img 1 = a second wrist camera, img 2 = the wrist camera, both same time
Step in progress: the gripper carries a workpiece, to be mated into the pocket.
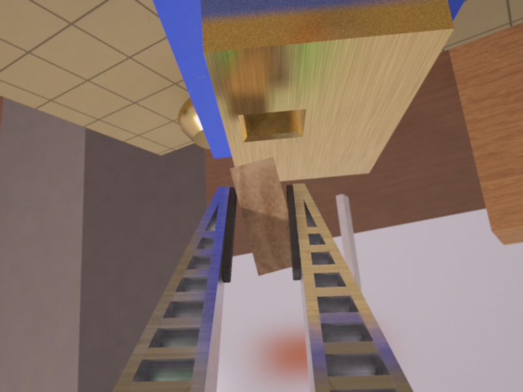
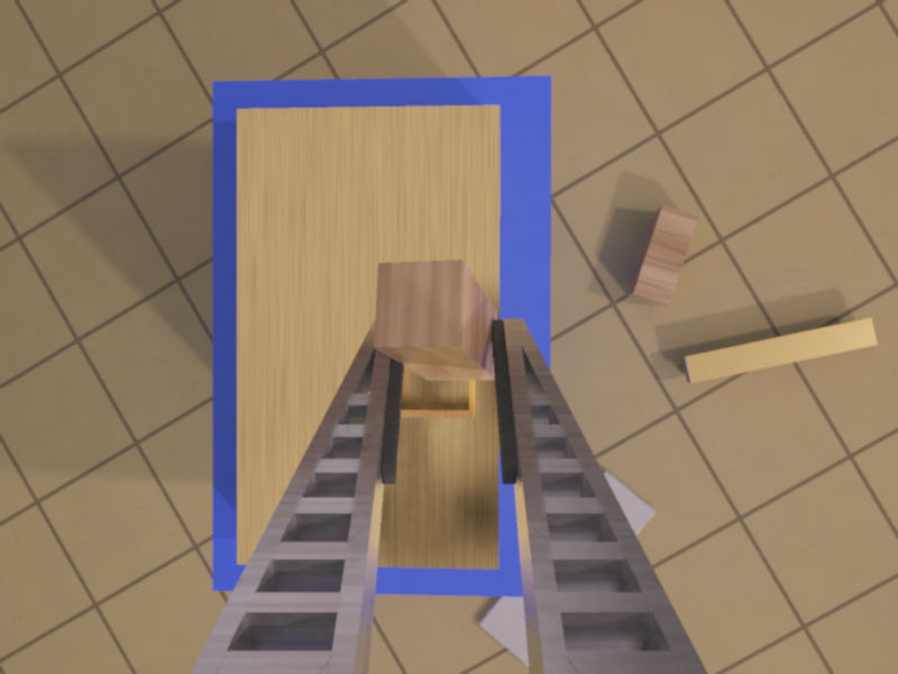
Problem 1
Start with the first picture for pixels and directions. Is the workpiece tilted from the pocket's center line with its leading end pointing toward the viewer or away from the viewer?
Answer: Toward
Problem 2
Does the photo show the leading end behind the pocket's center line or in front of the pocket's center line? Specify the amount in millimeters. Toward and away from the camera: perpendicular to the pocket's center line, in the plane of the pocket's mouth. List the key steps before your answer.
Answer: Leading end at (252, 165), pocket at (272, 126)
Gap along the axis ≈ 10.8 mm
Pushed straight in, it lands at (249, 136)
Its miss has a component of 7.0 px away from the viewer
Scale that way ≈ 1.26 px/mm
Offset = 7.0 / 1.26 = 5.6 mm
Answer: Behind, 5.6 mm
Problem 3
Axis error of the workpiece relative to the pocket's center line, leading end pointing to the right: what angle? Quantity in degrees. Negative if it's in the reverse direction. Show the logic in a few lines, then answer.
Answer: Leading end at (252, 165)
30 mm back along its center line: (275, 253)
If it were straight, that would be at (259, 255)
The difference has a component of 16.0 px to the right
At about 3.12 px/mm, that's 16.0 / 3.12 = 5.1 mm
Its back end leans asin(5.1 / 30) = 10° that way, so its leading end points to the left
Answer: -10
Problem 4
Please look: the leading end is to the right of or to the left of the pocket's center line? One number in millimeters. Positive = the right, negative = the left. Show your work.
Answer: Leading end at (252, 165), pocket at (272, 126)
Gap along the axis ≈ 10.8 mm
Pushed straight in, it lands at (249, 136)
Its miss has a component of 23.9 px to the left
Scale that way ≈ 3.0 px/mm
Offset = 23.9 / 3.0 = 8.0 mm
Answer: -8.0
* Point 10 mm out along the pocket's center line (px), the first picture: (275, 155)
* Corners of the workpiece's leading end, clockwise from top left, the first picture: (229, 168), (273, 156), (272, 163), (232, 173)
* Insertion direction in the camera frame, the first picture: [-0.08, -0.96, 0.28]
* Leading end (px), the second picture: (462, 345)
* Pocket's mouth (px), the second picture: (428, 370)
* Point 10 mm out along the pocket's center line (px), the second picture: (424, 372)
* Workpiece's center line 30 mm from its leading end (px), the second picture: (425, 310)
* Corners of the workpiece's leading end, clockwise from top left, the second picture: (430, 312), (497, 311), (496, 380), (427, 380)
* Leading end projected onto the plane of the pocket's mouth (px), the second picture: (464, 345)
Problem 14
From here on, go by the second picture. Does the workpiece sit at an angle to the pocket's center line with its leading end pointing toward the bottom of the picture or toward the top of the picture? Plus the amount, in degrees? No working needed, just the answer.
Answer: Down, 12°
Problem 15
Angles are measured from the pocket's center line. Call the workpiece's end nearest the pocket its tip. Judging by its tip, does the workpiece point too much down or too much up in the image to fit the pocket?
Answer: down
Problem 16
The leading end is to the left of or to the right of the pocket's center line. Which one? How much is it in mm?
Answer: Right, 8.0 mm
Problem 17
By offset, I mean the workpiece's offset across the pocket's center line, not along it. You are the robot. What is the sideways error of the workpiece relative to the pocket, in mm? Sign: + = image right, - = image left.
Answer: +8.0 mm
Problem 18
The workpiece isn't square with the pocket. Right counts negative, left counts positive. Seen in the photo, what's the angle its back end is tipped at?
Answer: 10°
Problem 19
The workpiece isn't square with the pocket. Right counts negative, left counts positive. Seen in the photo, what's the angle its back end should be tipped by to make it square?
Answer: -10°
